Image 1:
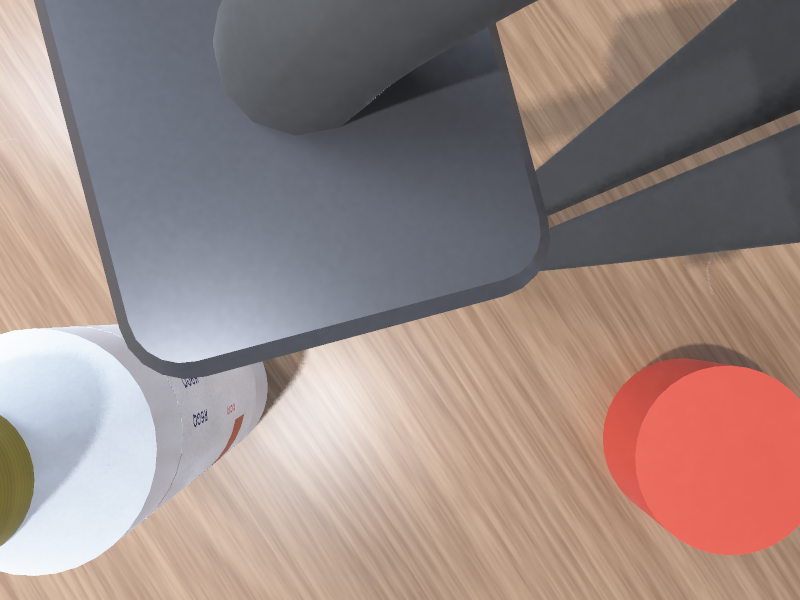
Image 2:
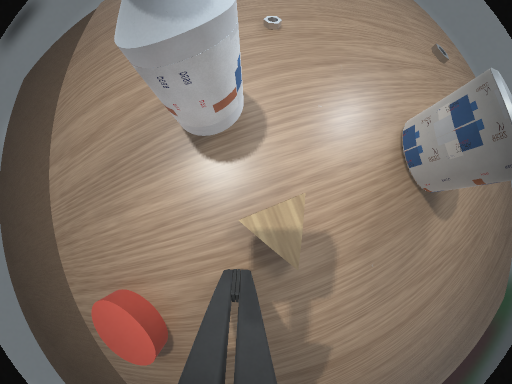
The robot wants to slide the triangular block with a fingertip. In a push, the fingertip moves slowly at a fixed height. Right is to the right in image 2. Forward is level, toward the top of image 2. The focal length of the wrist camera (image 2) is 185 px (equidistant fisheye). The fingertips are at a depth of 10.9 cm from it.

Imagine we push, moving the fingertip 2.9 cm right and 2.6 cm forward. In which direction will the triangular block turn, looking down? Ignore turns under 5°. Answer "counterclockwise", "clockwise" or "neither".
counterclockwise

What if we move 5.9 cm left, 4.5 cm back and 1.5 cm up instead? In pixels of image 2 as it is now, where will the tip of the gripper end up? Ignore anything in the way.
(153, 329)

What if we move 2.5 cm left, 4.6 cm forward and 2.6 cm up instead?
(181, 197)
